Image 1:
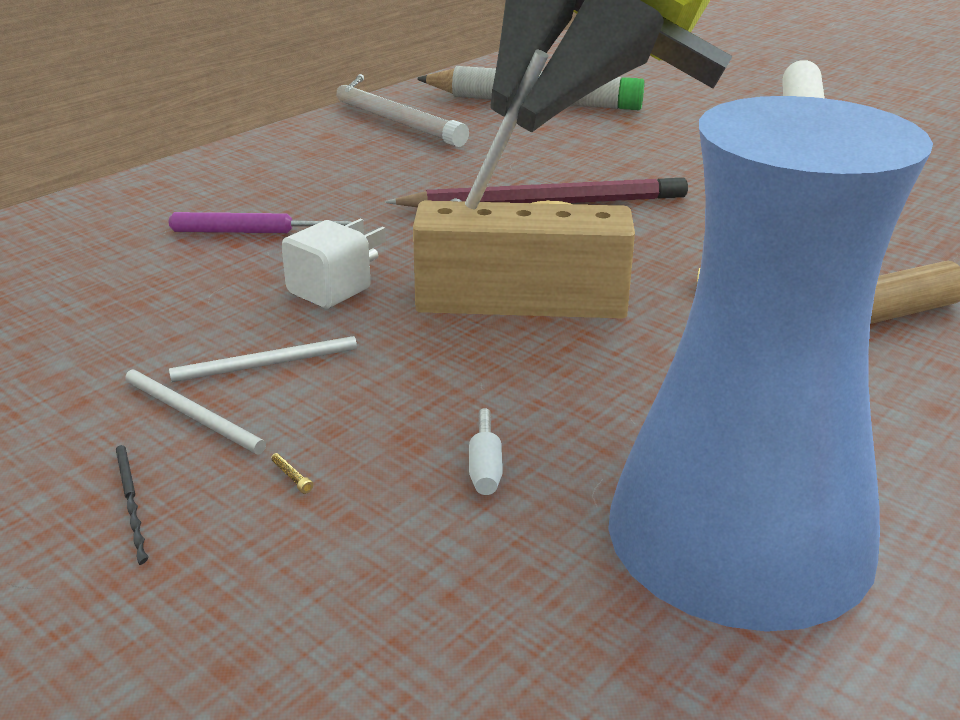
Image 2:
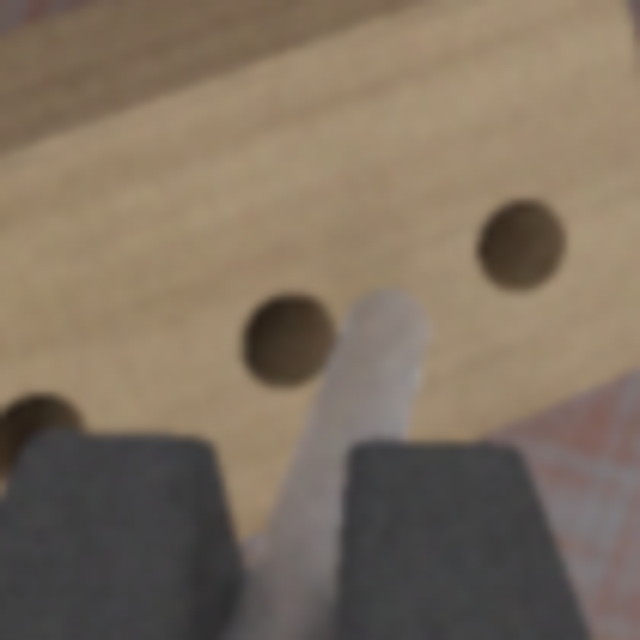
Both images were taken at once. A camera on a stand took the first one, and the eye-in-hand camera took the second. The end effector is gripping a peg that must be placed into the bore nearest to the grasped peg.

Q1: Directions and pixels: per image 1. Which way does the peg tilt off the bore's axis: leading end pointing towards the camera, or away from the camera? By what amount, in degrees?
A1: 9° away

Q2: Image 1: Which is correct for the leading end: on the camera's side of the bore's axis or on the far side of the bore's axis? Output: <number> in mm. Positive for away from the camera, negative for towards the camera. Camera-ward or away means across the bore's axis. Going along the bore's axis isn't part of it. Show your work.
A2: Image 1: leading end at (470, 205), bore at (484, 212)
Image 2: leading end at (386, 330), bore at (288, 340)
Let g be the gap along the axis, d the offset away from image 1's camera, and s the offset to the right in image 1
s ≈ -5.2 mm
In image 1 it looks 2.6 mm out along the axis: 0.91 g + 0.4 d = 2.6
In image 2 it looks 3.8 mm out along the axis: 0.38 g + 0.84 d - 0.39 s = 3.8
Solving: g = 2.4 mm, d = 1.0 mm
Final answer: 1.0

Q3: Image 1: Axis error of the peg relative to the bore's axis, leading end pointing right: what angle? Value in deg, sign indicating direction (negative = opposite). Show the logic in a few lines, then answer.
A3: Leading end at (470, 205)
50 mm back along its center line: (522, 95)
If it were straight, that would be at (471, 77)
The difference has a component of 51.3 px right
At about 2.76 px/mm, that's 51.3 / 2.76 = 18.6 mm
Its back end leans asin(18.6 / 50) = 22° that way, so its leading end points left
Final answer: -22

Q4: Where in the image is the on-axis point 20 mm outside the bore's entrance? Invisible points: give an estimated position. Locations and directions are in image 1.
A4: (484, 163)

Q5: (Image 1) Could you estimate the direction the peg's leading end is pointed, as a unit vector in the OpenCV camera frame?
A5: [-0.38, 0.70, 0.60]

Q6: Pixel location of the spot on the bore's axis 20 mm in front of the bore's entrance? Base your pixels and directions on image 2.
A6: (399, 443)

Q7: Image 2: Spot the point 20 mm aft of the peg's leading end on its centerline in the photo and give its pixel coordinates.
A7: (353, 436)

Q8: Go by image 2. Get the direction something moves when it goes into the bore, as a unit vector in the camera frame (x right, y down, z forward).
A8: [-0.37, -0.07, 0.93]

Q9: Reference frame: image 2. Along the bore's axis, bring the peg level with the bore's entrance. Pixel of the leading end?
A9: (374, 320)

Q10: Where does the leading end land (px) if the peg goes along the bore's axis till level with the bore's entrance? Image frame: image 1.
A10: (470, 210)
